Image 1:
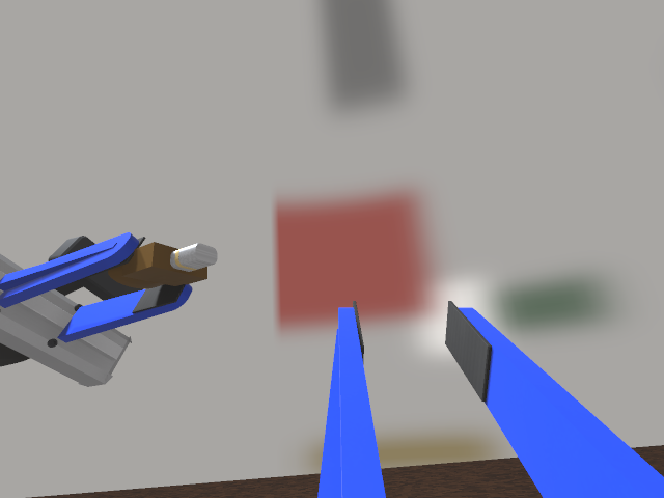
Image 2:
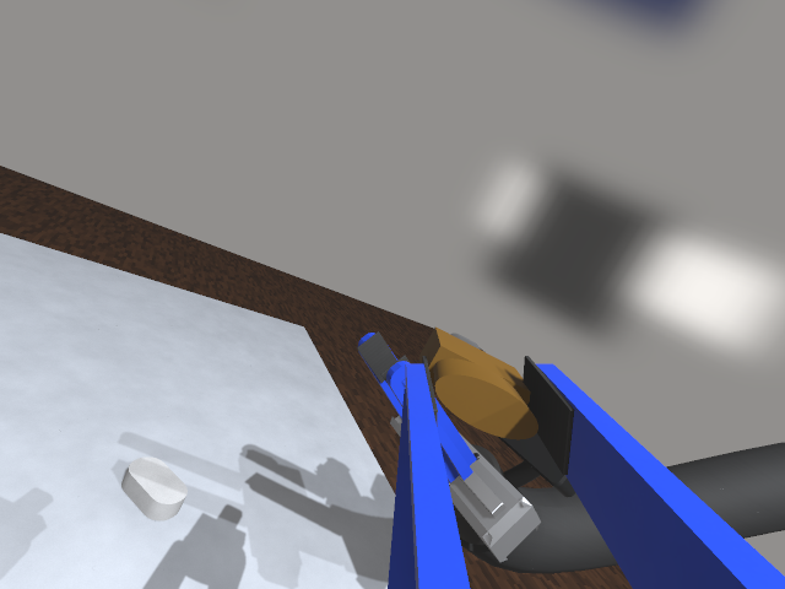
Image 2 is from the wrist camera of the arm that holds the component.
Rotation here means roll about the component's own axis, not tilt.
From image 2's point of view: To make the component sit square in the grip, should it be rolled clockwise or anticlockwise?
anticlockwise
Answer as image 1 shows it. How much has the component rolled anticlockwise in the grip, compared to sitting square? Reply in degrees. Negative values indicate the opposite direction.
27
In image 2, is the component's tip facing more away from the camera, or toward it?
away
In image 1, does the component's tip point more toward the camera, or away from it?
toward
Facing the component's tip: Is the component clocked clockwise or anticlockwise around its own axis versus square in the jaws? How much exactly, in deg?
anticlockwise, 27°
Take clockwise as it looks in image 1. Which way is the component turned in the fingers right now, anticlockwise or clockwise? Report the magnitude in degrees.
anticlockwise, 27°
